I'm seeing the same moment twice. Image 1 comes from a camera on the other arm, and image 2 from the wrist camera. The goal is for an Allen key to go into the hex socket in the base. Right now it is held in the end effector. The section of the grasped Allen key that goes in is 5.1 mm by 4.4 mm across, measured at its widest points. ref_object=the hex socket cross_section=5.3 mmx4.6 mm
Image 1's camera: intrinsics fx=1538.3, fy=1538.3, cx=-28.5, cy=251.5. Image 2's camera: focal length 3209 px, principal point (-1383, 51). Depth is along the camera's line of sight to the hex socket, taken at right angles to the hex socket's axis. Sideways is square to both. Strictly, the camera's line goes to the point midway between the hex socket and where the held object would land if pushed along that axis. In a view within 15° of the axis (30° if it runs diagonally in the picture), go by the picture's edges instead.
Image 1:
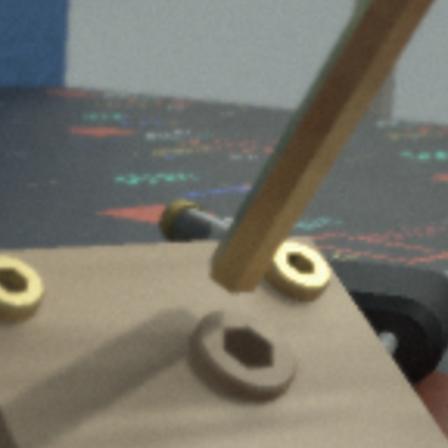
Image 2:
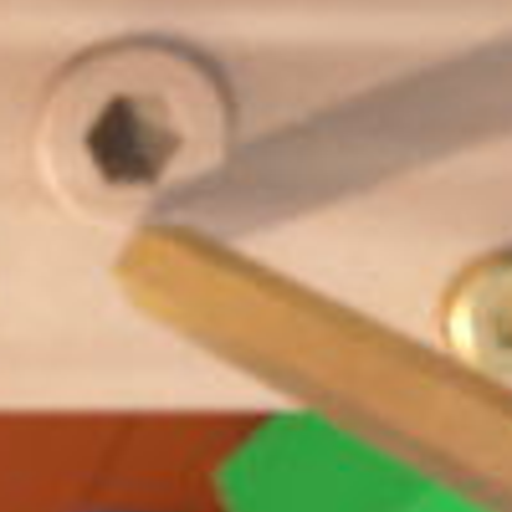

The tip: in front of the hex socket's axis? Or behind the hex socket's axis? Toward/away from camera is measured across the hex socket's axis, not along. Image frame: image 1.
Behind
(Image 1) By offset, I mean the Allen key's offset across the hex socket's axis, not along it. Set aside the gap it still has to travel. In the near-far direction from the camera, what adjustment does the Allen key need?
Move it nearer the camera.
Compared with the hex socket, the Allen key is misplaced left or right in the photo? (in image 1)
Left
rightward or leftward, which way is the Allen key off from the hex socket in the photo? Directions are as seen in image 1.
leftward
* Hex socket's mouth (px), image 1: (248, 347)
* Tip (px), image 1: (230, 277)
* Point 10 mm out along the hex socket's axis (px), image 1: (296, 271)
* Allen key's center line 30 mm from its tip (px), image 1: (386, 18)
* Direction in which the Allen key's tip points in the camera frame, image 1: [-0.30, 0.70, 0.65]
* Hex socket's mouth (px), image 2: (137, 139)
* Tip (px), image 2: (156, 265)
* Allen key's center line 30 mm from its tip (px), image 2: (492, 445)
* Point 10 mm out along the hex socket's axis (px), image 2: (233, 183)
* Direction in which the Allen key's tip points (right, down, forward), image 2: [0.00, -0.19, 0.98]
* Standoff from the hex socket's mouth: 2.9 mm
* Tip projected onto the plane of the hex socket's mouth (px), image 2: (130, 251)
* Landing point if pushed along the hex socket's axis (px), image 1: (217, 299)
